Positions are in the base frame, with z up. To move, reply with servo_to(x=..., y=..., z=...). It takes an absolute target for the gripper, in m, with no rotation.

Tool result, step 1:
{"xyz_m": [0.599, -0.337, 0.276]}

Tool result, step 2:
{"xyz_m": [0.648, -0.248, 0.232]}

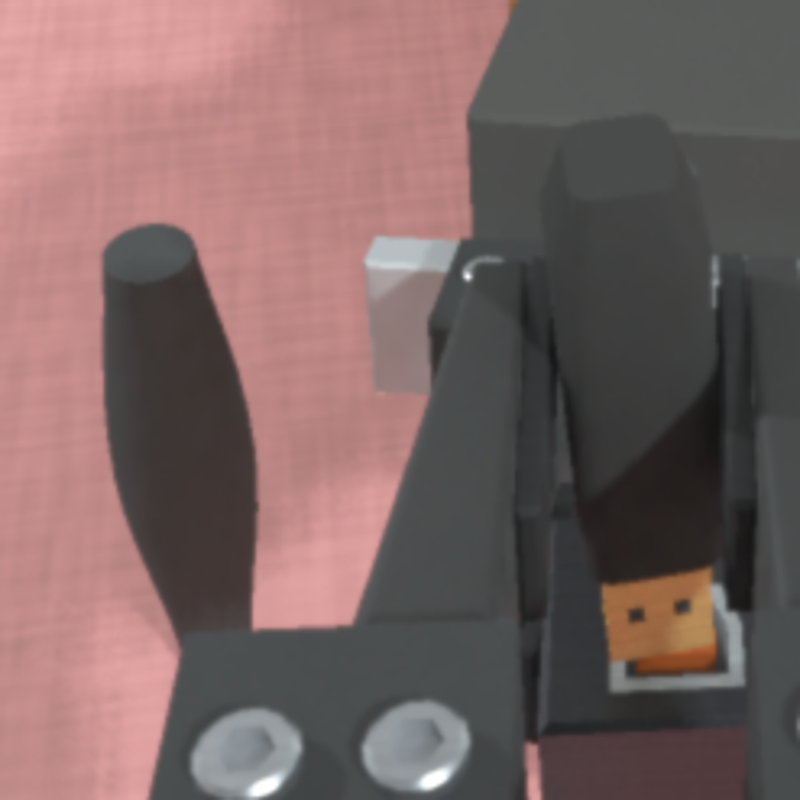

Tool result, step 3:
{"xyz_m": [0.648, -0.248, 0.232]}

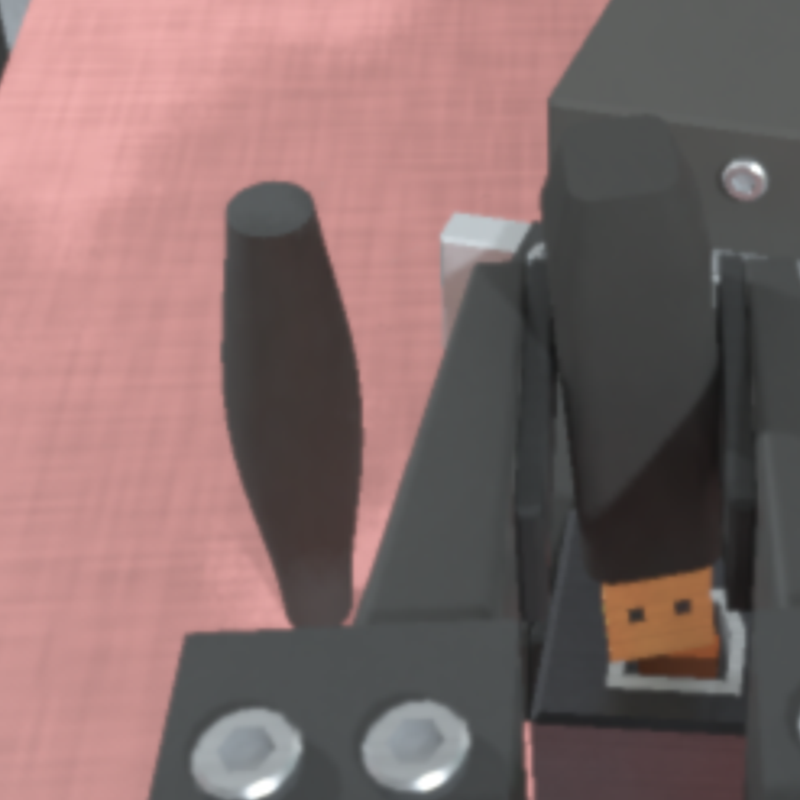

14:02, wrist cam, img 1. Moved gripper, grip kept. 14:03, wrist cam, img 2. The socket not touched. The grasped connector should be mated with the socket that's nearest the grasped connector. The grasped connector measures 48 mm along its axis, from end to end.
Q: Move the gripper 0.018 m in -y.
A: servo_to(x=0.648, y=-0.266, z=0.232)
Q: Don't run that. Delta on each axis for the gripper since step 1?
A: [0.049, 0.089, -0.044]
